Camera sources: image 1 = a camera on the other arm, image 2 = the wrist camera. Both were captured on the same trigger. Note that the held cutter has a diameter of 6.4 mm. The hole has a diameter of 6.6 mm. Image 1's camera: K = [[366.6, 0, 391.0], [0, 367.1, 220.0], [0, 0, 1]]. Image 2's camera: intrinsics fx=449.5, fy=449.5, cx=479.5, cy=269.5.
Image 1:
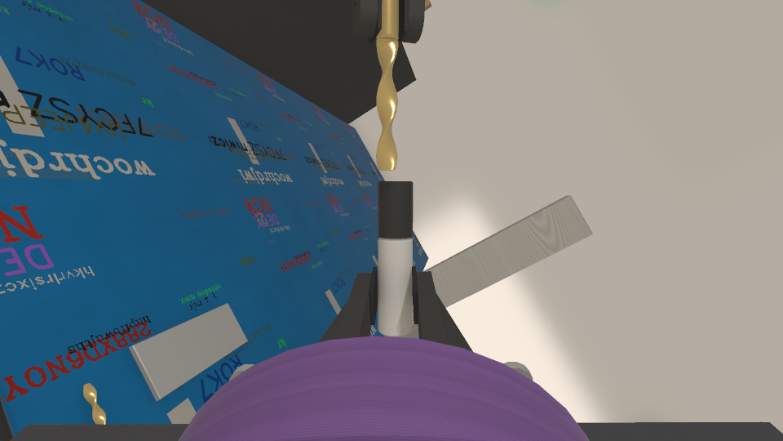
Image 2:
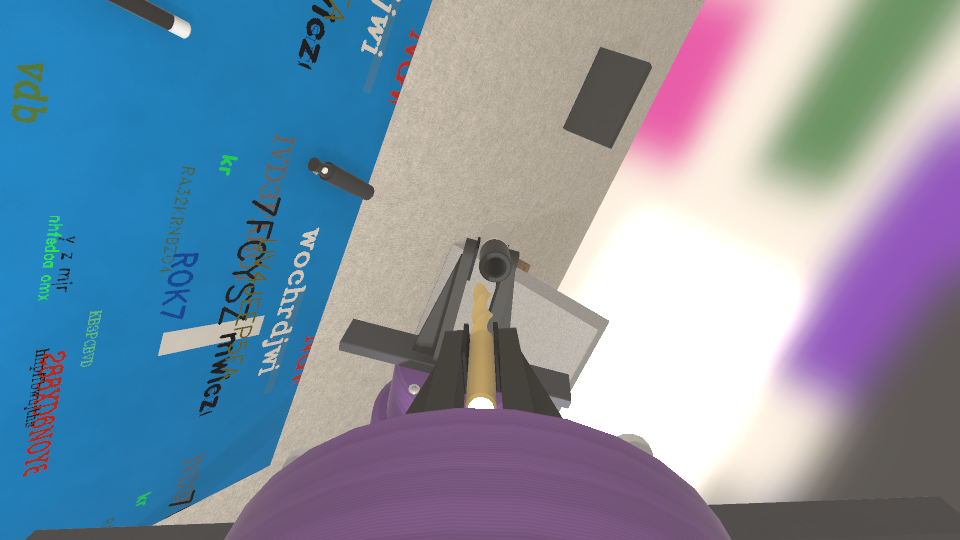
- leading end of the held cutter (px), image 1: [386, 170]
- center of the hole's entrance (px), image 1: [395, 181]
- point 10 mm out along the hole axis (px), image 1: [395, 149]
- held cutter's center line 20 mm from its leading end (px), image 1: [387, 100]
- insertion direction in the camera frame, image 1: [0.00, 1.00, 0.09]
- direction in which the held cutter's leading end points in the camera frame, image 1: [-0.01, 0.99, 0.10]
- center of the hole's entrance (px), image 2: [495, 267]
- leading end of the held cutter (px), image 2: [482, 289]
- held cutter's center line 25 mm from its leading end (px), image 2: [482, 320]
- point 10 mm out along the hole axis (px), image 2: [495, 276]
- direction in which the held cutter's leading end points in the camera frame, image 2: [0.01, -0.32, 0.95]
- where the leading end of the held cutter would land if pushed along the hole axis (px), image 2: [482, 286]
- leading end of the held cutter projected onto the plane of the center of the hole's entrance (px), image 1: [386, 180]

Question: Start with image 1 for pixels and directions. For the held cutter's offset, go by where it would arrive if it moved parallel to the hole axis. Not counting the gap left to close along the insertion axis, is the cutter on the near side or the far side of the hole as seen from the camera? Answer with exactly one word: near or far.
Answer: near

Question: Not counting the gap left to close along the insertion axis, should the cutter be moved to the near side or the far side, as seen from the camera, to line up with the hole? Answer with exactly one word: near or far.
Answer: far

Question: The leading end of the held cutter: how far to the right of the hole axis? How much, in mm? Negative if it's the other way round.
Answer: -3

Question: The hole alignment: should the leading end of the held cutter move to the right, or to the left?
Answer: right

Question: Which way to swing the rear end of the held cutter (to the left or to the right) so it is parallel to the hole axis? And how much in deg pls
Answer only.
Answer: 0 degrees
